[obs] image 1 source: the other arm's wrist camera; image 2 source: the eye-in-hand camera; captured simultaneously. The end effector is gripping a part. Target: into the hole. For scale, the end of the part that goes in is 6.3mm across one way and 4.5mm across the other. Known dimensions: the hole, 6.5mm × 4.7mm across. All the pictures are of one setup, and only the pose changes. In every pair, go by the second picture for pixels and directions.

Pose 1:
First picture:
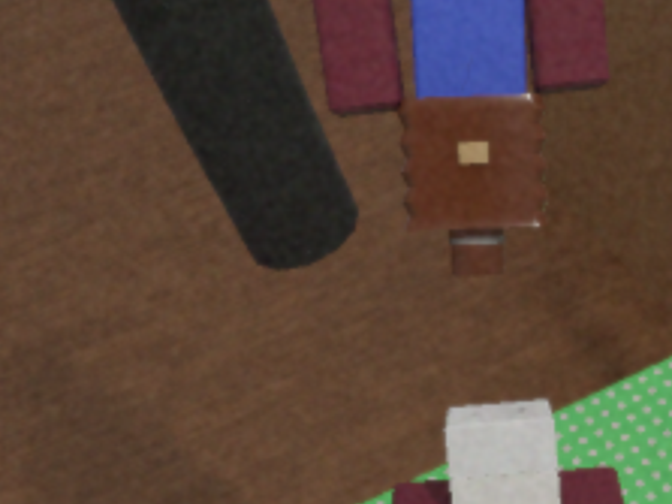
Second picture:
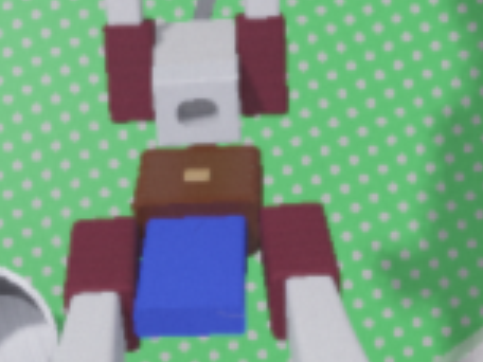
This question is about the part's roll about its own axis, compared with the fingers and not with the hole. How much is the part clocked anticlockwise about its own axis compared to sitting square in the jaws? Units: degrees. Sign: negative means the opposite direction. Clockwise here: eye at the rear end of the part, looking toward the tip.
0.0
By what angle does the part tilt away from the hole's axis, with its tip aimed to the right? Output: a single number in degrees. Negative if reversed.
2.7
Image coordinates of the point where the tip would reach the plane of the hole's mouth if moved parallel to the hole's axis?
(203, 104)

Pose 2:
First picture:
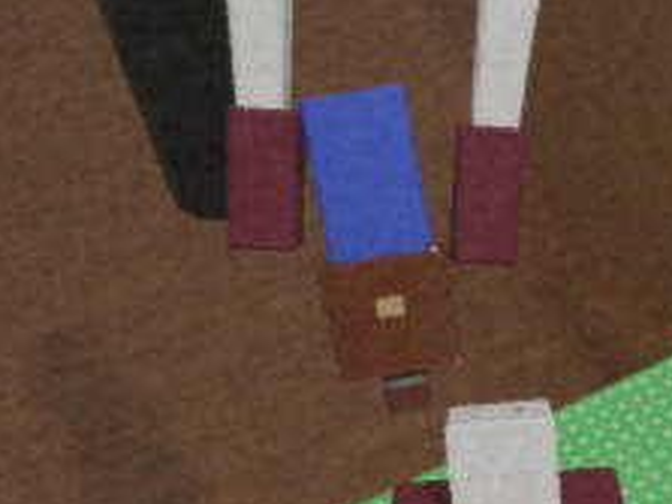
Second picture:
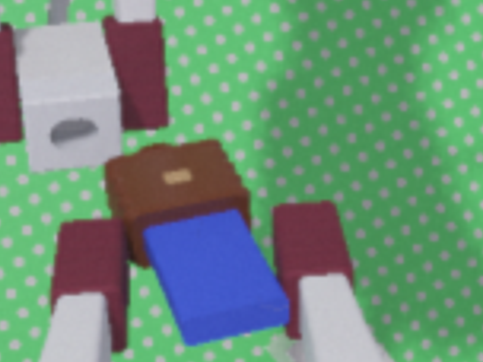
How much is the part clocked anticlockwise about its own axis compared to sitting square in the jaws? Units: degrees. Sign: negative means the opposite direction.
-0.3
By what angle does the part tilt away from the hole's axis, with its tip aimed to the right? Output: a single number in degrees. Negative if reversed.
-4.8
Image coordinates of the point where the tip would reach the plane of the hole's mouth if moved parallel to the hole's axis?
(155, 155)

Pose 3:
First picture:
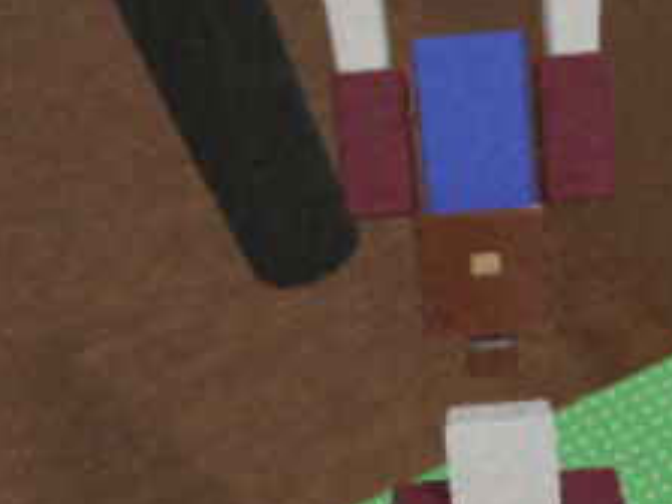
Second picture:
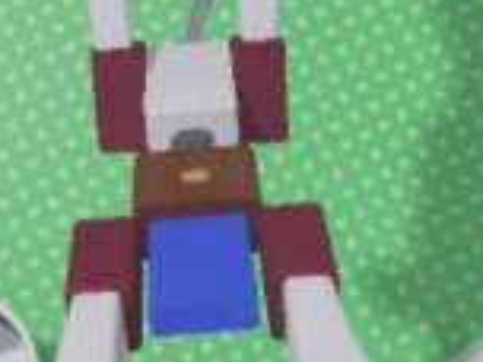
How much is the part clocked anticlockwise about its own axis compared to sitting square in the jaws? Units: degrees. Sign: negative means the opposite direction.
0.0
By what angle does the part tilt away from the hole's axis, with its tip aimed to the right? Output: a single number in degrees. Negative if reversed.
0.0
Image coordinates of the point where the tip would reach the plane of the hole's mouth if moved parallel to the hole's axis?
(193, 143)

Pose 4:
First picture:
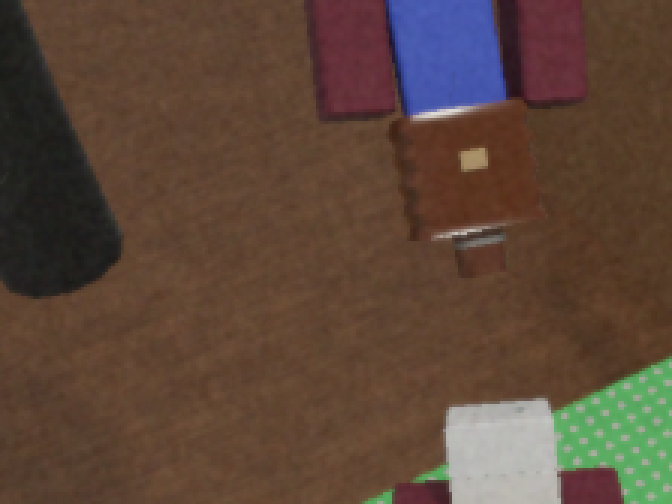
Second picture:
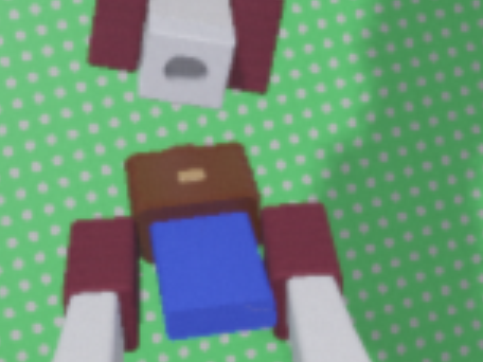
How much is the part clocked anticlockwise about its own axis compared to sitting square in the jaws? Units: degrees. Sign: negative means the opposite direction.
-0.1
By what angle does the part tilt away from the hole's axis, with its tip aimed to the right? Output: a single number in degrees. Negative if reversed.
-5.2
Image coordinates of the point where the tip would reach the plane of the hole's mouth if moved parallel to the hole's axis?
(180, 108)
